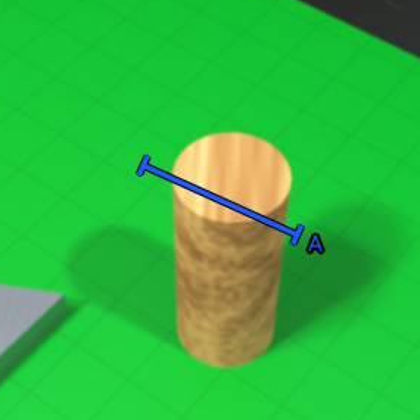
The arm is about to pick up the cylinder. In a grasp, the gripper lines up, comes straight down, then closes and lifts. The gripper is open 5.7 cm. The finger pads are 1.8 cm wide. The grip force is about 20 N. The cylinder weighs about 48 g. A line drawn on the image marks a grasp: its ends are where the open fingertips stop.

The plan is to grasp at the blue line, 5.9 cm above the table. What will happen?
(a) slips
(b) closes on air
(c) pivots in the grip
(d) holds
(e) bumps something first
d
